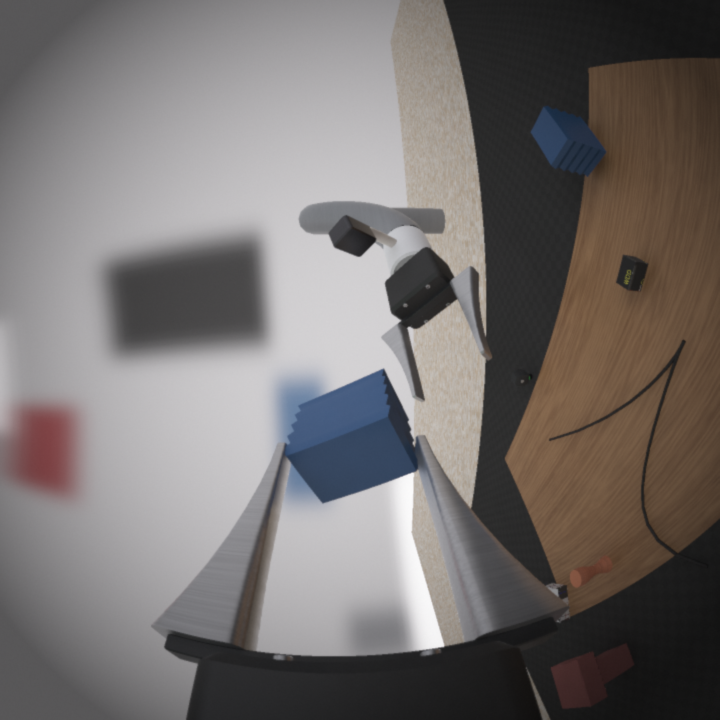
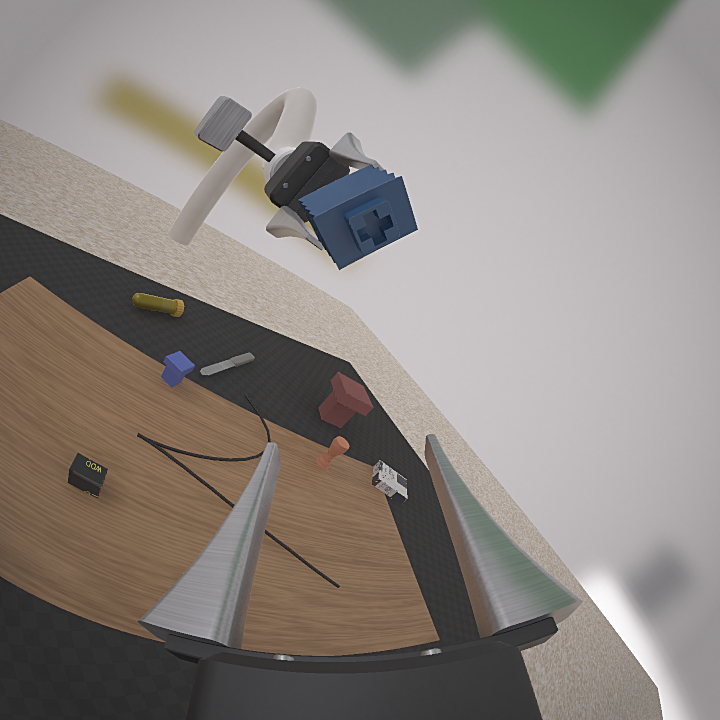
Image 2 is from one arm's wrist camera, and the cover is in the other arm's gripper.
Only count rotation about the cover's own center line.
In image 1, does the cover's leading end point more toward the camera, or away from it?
Away
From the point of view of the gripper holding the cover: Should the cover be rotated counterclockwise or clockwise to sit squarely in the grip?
Clockwise
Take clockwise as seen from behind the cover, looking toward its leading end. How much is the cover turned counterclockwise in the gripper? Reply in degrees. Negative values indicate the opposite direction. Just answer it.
+23
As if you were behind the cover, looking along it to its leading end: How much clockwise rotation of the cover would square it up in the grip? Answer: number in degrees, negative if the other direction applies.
+23
